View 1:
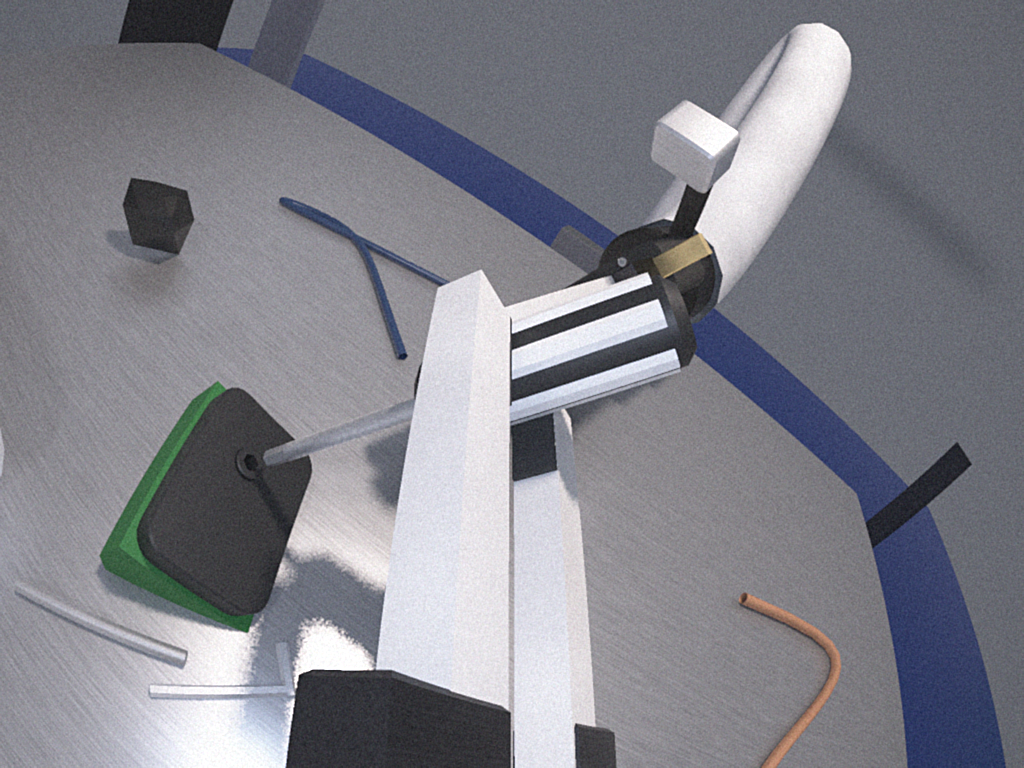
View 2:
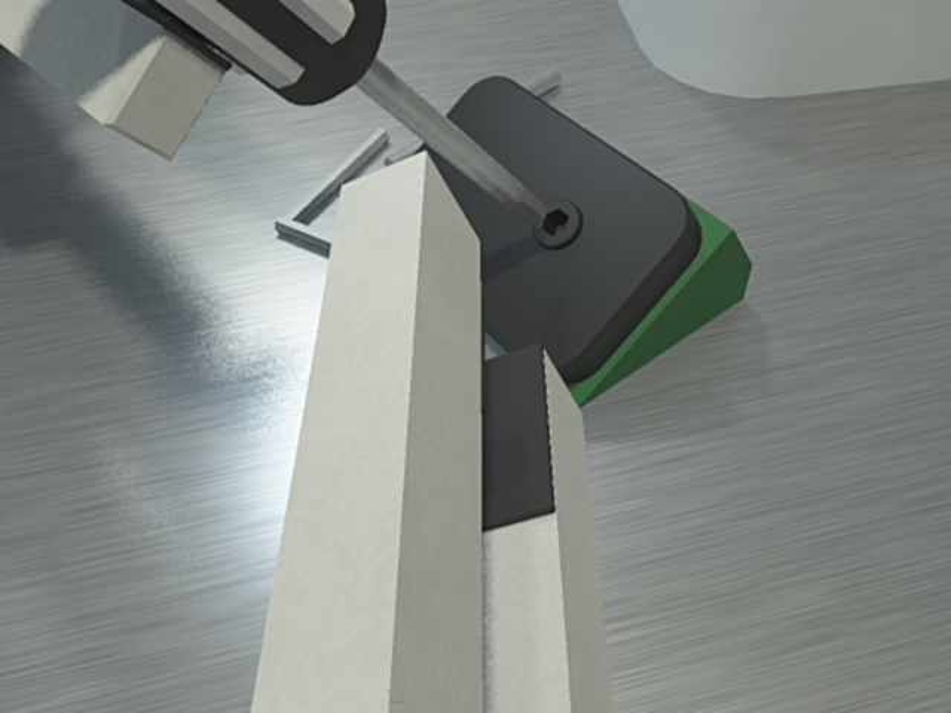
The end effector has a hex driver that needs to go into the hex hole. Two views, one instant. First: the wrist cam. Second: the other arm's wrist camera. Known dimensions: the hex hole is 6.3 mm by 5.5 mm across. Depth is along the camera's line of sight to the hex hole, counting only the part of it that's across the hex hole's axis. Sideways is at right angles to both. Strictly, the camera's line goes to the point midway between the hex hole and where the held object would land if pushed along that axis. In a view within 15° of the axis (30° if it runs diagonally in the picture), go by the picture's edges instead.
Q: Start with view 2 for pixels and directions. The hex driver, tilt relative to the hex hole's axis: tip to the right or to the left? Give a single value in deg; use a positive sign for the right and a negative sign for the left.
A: 4

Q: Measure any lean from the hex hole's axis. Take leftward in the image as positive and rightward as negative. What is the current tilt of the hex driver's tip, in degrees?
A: -4°

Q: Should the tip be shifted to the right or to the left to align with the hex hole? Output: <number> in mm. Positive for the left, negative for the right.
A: -2

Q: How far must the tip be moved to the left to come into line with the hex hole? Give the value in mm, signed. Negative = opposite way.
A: -2
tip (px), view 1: [268, 459]
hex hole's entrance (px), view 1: [250, 462]
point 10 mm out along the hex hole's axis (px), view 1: [269, 453]
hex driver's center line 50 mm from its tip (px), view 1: [393, 415]
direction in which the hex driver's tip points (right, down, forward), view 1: [-0.90, 0.30, 0.30]
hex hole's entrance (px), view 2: [555, 222]
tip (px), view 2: [535, 214]
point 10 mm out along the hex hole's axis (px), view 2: [536, 201]
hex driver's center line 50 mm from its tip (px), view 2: [387, 89]
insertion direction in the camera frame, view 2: [0.45, 0.29, 0.84]
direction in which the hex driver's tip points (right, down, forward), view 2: [0.51, 0.26, 0.82]
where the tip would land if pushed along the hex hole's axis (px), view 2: [550, 229]
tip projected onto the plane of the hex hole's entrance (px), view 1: [255, 465]
